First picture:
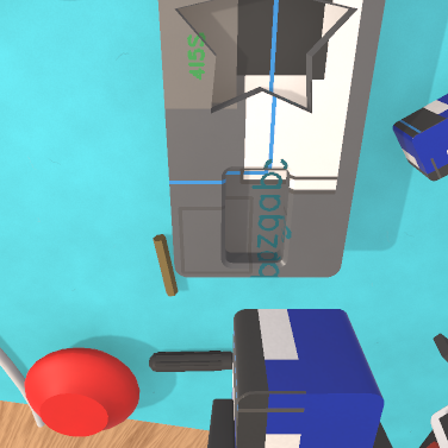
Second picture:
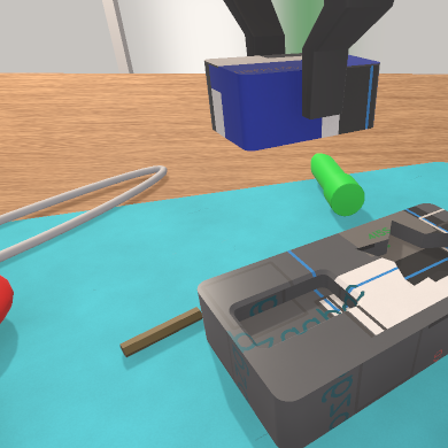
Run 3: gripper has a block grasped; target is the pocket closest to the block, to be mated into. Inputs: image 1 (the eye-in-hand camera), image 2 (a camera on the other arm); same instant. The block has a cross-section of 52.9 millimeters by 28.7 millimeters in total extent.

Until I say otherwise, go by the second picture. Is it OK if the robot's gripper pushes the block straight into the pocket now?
Yes. It's lined up and straight, so guide it straight in.
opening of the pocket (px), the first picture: (256, 220)
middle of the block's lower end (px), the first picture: (284, 381)
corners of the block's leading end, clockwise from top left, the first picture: (233, 308), (349, 308), (325, 440), (231, 441)
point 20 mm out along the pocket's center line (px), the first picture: (260, 245)
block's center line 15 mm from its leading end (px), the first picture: (294, 441)
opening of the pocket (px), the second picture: (297, 304)
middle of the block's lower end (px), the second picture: (295, 127)
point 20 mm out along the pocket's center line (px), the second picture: (296, 270)
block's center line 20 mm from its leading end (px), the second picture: (295, 66)
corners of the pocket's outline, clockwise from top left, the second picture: (230, 307), (324, 269), (361, 300), (261, 347)
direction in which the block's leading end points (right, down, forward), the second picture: [-0.04, 0.82, 0.57]
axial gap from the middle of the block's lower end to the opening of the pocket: 82.9 mm
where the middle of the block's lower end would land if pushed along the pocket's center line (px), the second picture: (297, 303)
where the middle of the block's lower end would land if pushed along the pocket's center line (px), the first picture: (255, 220)
